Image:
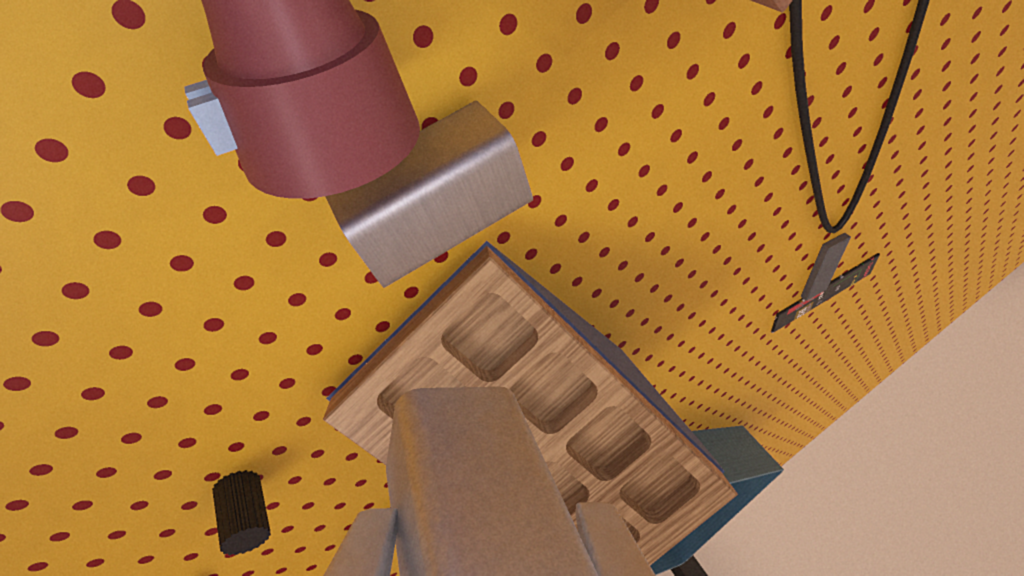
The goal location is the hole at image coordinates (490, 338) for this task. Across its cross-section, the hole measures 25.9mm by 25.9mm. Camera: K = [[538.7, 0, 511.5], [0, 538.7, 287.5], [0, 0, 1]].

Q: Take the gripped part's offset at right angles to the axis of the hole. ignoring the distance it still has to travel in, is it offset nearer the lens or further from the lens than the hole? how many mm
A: nearer the lens, 10.8 mm
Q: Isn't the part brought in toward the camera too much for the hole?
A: Yes
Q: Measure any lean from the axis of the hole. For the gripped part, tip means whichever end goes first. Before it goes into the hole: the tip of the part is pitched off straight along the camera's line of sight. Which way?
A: Toward the lens
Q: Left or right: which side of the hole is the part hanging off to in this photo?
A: left
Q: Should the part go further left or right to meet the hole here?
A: right
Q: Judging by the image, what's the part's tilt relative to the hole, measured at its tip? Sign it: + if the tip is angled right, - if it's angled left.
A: -10°
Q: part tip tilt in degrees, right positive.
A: -10
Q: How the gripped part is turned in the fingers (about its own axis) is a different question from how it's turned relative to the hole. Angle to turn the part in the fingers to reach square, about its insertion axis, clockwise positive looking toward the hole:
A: -12°
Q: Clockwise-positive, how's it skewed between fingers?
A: +12°
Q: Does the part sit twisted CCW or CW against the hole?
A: It sits twisted 36° CCW.
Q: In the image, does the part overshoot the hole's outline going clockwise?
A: No.
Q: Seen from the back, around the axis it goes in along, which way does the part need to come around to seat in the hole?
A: Clockwise
